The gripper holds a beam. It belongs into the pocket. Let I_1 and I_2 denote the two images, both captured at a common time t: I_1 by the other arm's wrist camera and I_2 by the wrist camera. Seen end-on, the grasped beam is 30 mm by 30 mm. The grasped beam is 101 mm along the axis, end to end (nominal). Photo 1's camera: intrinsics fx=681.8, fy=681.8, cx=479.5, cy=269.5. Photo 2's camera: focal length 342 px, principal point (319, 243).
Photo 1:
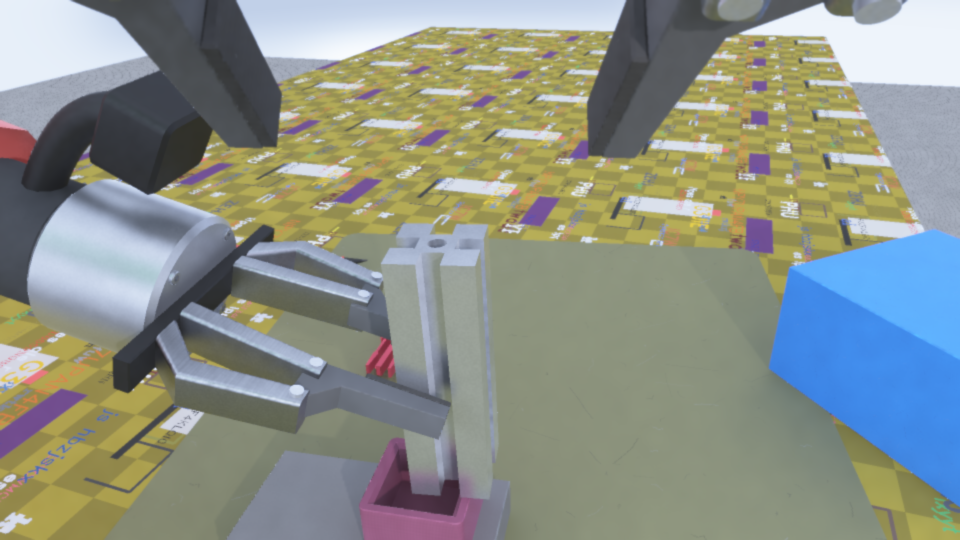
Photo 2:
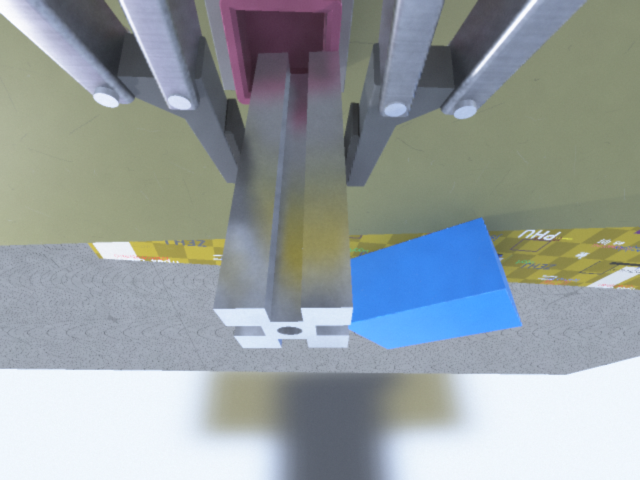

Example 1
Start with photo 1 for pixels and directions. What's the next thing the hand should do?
Twist the beam 4° clockwise, as seen from its back end. Shift the beam 13.4 mm left and 2.5 mm closer to the camera. Then guide it straight in.
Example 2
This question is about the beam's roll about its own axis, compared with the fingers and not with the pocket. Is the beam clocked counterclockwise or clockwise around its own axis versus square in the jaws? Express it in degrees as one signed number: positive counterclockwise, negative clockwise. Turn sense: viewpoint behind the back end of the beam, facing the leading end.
4
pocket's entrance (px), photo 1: (423, 476)
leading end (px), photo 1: (457, 467)
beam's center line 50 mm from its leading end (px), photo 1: (448, 367)
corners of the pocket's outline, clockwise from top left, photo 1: (398, 445), (471, 454), (452, 512), (373, 501)
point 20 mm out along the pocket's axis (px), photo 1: (420, 438)
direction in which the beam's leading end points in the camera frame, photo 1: [0.05, 0.88, 0.48]
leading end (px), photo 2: (301, 89)
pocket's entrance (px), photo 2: (283, 58)
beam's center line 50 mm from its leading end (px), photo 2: (297, 180)
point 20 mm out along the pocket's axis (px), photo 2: (282, 91)
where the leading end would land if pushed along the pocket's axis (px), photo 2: (301, 88)
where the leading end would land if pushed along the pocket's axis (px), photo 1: (457, 469)
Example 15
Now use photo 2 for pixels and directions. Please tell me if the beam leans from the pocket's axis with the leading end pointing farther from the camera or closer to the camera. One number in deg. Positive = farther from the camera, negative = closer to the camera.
1
